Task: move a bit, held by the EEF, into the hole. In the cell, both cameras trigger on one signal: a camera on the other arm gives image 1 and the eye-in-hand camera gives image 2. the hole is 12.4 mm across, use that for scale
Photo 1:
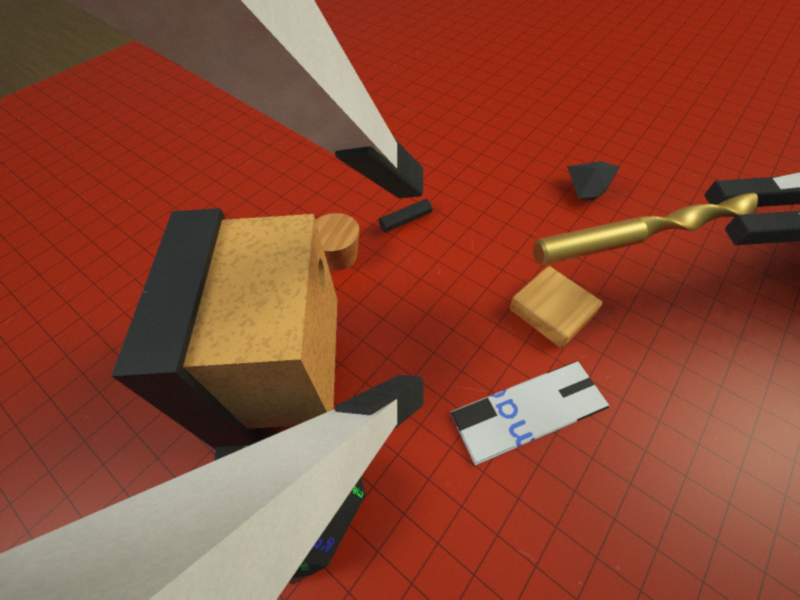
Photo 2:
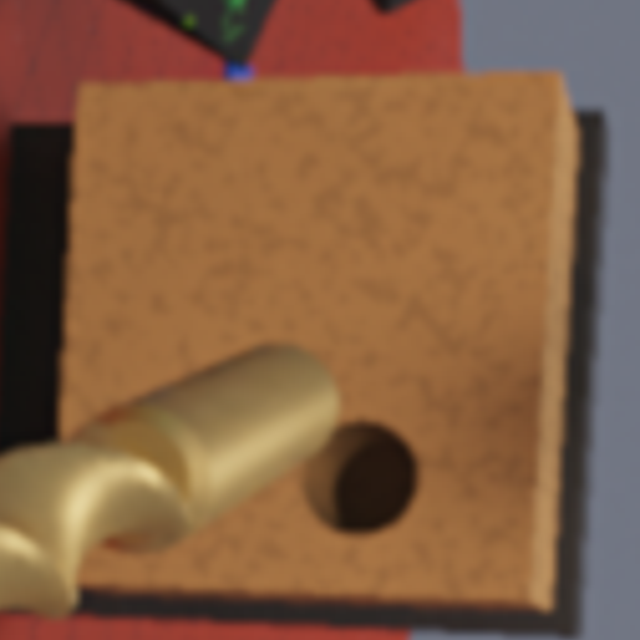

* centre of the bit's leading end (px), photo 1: x=538, y=253
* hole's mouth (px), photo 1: x=321, y=275
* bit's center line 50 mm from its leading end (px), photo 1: x=659, y=225
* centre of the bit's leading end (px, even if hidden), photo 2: x=278, y=403
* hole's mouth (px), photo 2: x=359, y=478
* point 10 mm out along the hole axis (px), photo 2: x=346, y=470
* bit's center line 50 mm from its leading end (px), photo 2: x=91, y=504
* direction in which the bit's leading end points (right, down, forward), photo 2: [0.39, -0.23, 0.89]
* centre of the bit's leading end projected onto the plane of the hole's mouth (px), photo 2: x=400, y=483
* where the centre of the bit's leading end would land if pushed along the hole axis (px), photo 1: x=319, y=267

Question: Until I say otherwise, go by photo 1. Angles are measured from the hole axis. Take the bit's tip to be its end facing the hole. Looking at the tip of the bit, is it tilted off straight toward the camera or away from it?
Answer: Toward

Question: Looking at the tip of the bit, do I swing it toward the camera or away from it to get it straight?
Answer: Away

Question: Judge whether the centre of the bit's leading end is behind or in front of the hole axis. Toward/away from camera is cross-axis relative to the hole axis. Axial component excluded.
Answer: in front

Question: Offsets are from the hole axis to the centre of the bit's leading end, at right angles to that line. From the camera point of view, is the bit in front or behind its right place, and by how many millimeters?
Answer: In front, 3.0 mm

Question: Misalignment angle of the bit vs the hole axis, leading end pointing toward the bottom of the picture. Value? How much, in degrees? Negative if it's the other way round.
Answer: 8.4

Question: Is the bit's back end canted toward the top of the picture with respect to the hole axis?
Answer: yes

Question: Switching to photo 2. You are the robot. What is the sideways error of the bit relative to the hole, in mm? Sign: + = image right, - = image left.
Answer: +4.3 mm
